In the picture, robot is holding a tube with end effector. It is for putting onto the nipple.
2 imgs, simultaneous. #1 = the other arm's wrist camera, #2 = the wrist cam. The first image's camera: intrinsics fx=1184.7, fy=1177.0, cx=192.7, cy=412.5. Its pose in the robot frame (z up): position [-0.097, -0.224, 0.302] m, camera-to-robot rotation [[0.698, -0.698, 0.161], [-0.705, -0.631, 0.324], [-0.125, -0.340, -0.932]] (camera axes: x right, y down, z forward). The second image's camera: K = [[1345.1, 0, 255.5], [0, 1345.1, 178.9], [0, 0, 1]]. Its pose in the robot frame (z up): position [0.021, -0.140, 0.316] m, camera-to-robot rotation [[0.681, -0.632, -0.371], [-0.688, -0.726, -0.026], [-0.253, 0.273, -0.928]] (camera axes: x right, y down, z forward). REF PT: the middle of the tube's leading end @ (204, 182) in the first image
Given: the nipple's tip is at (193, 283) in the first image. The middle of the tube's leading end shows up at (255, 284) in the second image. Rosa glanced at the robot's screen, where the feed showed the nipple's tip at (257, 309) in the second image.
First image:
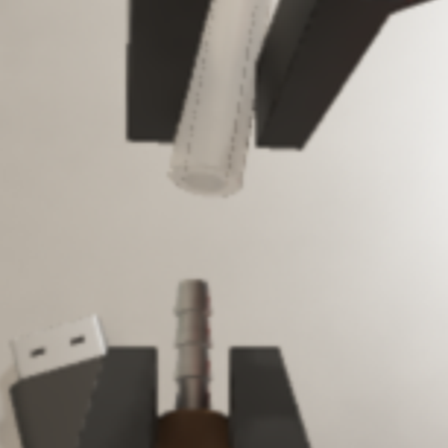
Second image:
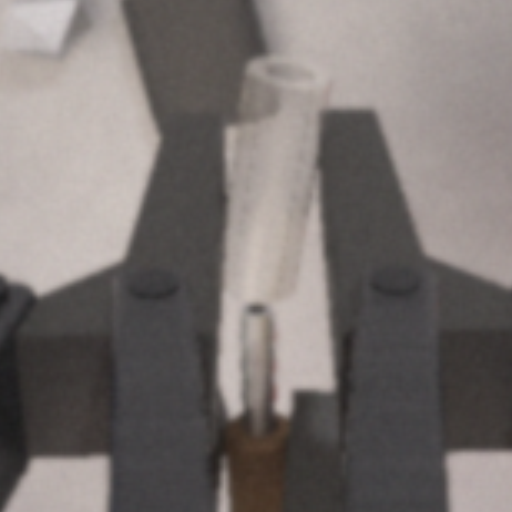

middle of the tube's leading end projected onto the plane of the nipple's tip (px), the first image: (204, 257)
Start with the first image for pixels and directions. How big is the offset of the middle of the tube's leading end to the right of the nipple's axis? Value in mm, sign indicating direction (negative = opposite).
1.6
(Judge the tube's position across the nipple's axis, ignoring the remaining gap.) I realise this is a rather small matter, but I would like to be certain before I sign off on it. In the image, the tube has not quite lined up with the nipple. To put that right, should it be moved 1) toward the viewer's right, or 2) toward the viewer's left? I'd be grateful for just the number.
2
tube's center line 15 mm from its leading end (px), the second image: (273, 175)
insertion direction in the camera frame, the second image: [0.02, 0.91, 0.42]
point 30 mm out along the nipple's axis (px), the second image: (252, 102)
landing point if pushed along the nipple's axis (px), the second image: (257, 356)
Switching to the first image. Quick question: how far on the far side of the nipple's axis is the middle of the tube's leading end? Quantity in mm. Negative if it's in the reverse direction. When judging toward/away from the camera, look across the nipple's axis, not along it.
-11.7
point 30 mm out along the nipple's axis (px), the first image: (193, 89)
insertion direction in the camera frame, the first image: [0.00, 0.98, -0.19]
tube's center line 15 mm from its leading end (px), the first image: (221, 81)
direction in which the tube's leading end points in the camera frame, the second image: [-0.14, 0.90, 0.42]
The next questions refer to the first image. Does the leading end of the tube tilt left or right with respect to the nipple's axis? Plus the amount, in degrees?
left, 9 degrees
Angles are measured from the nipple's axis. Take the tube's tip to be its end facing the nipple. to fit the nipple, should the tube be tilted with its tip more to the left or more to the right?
right
